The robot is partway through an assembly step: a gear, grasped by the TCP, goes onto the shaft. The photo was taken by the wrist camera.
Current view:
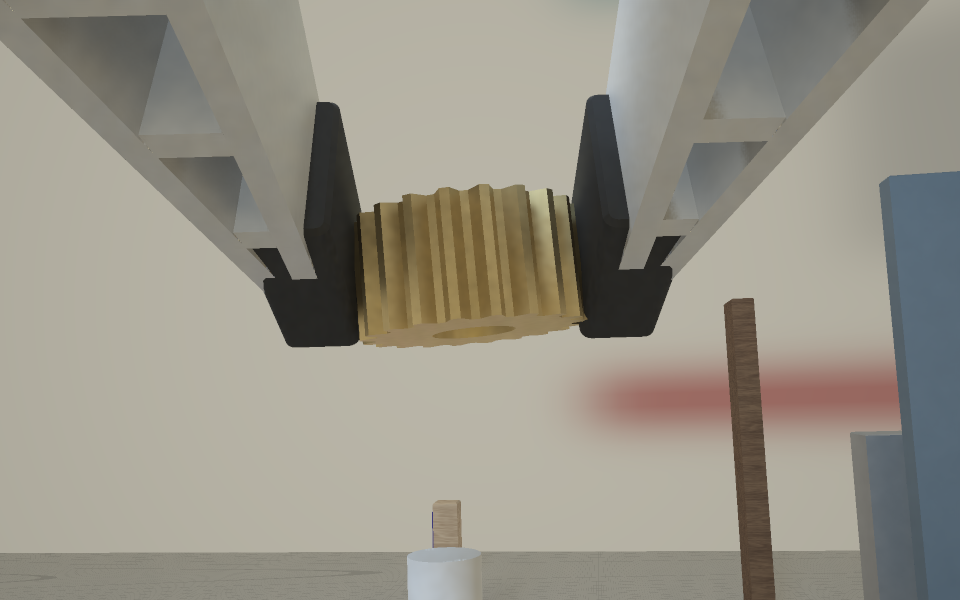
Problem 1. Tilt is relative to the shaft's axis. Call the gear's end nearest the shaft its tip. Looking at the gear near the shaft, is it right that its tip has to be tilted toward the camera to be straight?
No
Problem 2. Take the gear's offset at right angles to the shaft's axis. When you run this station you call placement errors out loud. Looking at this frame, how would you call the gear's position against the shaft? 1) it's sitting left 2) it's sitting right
2
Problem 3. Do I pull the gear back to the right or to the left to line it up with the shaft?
left
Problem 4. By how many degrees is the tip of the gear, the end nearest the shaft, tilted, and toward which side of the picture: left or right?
4° to the right
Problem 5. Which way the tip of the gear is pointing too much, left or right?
It points too much to the right.
